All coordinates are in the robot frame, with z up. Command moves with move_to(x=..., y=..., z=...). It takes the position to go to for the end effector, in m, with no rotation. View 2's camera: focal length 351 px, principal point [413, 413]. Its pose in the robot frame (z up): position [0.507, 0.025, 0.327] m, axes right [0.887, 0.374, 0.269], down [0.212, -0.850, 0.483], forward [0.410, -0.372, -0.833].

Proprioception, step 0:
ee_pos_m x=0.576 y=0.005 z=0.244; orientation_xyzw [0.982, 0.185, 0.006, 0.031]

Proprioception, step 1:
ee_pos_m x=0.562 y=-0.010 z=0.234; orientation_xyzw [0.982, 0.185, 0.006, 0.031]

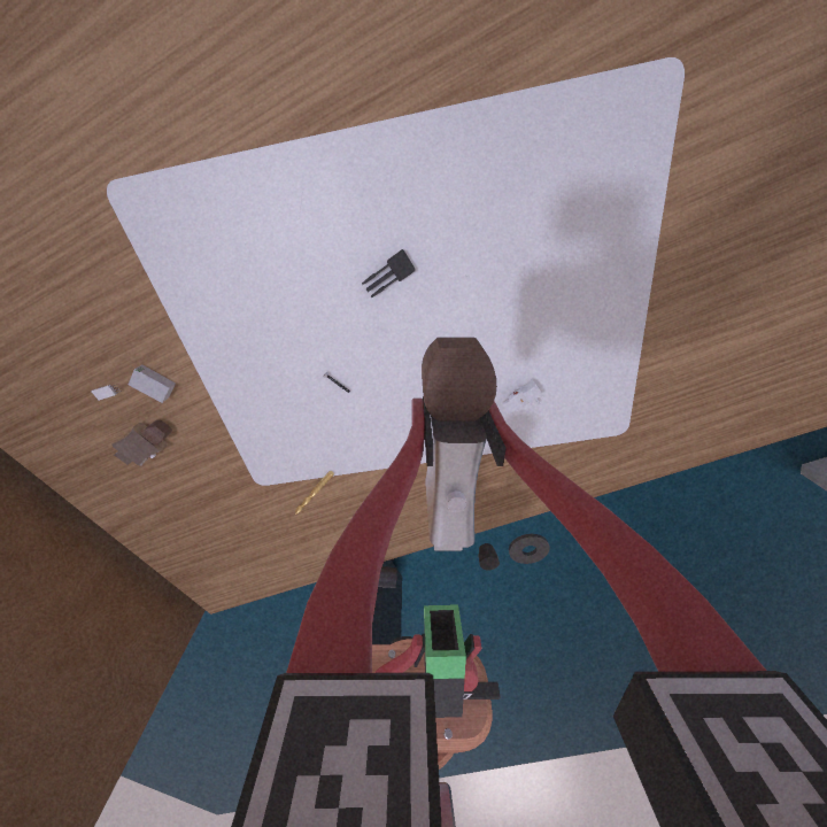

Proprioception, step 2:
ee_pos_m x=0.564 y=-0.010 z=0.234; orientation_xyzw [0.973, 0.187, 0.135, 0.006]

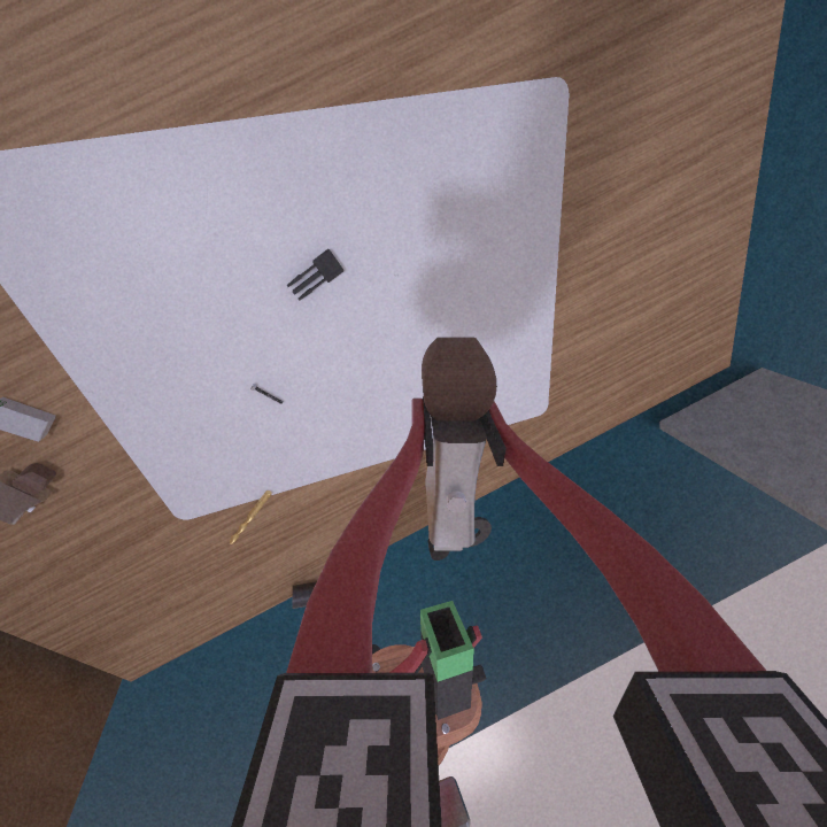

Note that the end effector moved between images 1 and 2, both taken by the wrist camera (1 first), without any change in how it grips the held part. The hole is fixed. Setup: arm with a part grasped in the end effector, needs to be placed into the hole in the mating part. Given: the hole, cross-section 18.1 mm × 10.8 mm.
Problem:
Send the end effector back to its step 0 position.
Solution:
move_to(x=0.576, y=0.005, z=0.244)

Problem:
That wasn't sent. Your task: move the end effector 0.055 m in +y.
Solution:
move_to(x=0.564, y=0.045, z=0.234)
